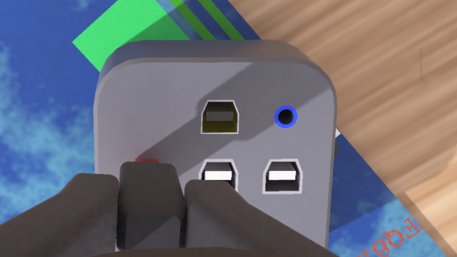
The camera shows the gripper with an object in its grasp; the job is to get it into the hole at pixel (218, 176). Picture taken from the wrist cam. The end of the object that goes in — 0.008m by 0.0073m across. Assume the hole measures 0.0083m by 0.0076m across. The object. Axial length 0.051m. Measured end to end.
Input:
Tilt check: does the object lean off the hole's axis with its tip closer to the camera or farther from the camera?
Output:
farther
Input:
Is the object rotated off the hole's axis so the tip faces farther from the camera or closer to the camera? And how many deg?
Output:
farther, 6 degrees
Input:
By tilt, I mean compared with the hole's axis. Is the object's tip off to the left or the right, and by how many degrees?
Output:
The left, 2°
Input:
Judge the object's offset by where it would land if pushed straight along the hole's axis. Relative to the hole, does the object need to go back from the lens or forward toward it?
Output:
Back from the lens, 4 mm.
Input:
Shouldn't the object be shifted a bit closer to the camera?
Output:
No
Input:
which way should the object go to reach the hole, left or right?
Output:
right
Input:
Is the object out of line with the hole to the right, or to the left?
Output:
left
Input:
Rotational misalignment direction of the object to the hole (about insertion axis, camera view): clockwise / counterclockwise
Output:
clockwise
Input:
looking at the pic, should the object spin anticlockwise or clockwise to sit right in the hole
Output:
anticlockwise
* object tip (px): (146, 173)
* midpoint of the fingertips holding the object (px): (150, 211)
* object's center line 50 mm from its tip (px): (152, 234)
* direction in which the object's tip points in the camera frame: [-0.02, -0.18, 0.98]
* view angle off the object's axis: 13 degrees
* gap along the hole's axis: 1 mm
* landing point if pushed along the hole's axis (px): (146, 172)
